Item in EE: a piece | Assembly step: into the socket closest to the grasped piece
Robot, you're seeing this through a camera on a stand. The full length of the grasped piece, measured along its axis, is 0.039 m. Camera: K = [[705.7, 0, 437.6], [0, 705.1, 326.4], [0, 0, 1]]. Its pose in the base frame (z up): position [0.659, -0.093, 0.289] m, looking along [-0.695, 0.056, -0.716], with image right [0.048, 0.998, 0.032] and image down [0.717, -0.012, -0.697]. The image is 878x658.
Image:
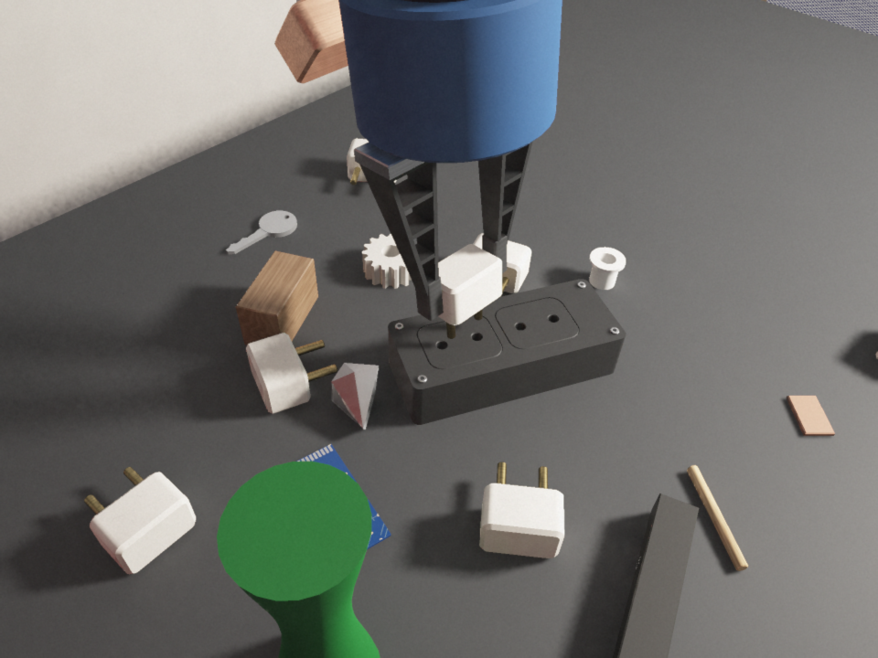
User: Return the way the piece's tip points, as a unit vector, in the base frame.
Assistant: [0.06, 0.09, -0.99]
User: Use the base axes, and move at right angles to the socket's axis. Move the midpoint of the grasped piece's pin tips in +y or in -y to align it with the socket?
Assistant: -y
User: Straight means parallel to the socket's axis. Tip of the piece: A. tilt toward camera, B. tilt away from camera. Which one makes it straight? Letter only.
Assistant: B
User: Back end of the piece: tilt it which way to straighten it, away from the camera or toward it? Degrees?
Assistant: Toward the camera, 3°
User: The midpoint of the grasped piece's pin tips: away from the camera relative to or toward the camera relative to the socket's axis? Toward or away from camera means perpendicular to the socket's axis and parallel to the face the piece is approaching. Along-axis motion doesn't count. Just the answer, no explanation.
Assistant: away
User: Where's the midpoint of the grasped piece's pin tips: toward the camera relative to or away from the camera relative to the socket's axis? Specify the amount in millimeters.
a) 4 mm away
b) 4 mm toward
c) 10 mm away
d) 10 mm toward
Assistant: a
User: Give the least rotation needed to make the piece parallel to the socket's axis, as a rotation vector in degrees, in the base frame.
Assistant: [-5, 3, 0]
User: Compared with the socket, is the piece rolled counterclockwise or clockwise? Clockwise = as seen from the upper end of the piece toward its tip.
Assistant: counterclockwise
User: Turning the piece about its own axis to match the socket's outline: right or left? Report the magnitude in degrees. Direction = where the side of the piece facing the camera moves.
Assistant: left, 24°
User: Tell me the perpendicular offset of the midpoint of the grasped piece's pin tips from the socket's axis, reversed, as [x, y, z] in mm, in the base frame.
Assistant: [3.5, -2.7, 0.0]
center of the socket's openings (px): (459, 340)
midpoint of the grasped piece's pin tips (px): (465, 327)
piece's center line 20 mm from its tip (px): (463, 296)
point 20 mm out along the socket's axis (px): (461, 312)
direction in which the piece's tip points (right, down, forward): [0.06, 0.74, 0.68]
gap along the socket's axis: 6 mm
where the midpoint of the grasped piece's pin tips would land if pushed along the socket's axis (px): (464, 335)
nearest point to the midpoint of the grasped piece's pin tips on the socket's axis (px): (460, 332)
